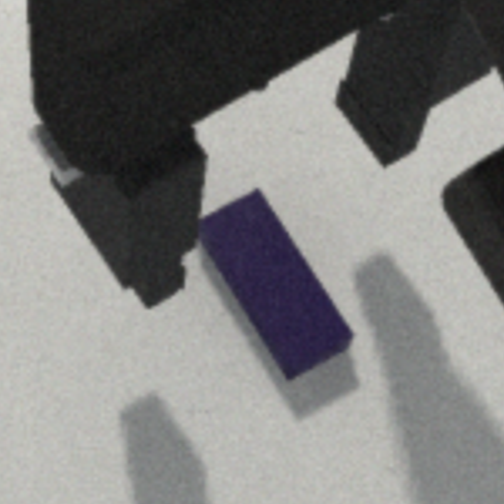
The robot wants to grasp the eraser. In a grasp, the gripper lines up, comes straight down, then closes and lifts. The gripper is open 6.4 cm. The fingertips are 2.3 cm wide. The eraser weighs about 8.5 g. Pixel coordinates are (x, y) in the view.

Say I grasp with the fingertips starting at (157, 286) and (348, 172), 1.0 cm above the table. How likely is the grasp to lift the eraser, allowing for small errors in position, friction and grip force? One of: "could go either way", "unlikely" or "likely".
could go either way
